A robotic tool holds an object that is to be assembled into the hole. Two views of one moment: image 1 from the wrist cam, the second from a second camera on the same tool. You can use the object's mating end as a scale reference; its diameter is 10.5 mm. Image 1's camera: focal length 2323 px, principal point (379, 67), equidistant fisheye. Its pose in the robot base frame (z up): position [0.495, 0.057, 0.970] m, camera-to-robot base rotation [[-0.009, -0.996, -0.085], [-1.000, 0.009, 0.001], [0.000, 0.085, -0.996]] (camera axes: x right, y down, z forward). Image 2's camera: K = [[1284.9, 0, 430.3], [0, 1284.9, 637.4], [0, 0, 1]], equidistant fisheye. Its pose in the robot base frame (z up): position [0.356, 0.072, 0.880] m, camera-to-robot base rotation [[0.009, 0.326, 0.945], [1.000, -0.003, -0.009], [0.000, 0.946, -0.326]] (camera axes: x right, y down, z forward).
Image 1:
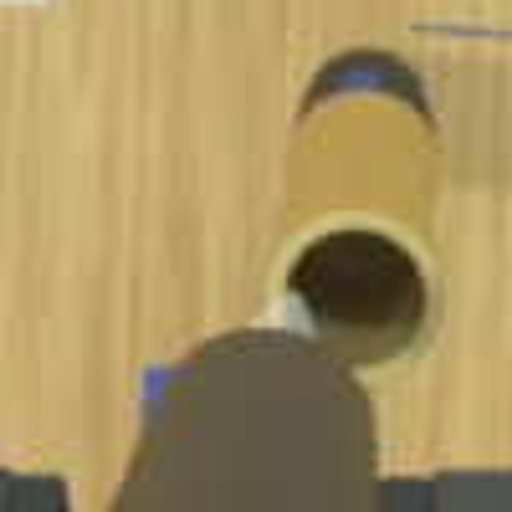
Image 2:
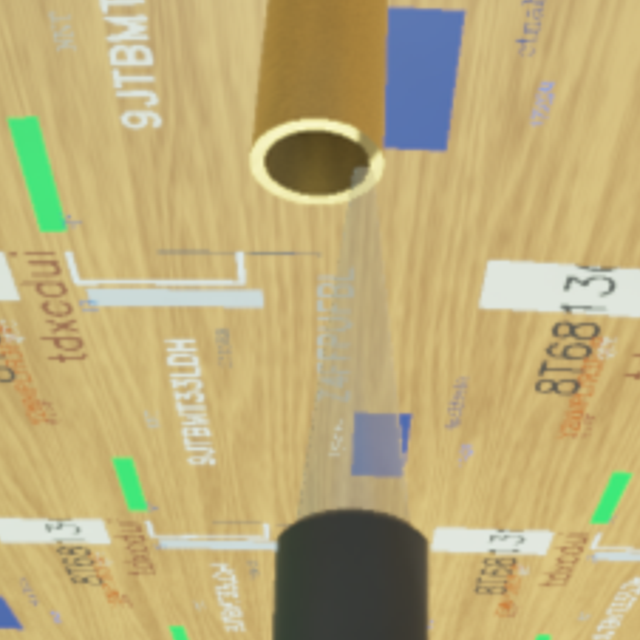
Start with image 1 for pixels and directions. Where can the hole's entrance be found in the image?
(354, 298)
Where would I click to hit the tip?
(290, 305)
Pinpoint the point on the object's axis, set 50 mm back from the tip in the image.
(256, 468)
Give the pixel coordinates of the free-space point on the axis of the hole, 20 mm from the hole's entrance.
(351, 351)
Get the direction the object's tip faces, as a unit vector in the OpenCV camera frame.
[0.00, -0.08, 1.00]
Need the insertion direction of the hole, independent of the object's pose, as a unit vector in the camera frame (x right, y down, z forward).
[0.00, -0.08, 1.00]
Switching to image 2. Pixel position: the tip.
(363, 172)
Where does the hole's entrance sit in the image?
(316, 163)
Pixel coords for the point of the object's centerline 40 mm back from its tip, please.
(353, 518)
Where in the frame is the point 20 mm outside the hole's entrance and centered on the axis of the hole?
(307, 319)
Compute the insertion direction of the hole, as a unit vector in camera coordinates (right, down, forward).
[0.00, -0.95, 0.33]
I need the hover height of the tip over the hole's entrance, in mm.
1.6 mm
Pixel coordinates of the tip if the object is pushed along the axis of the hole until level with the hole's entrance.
(364, 161)
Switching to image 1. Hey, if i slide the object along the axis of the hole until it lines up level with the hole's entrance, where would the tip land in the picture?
(290, 302)
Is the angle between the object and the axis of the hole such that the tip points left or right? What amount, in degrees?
0°
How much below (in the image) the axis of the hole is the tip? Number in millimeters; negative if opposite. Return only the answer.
0.3
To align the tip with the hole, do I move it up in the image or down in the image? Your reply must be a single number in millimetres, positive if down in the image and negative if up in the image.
-0.3
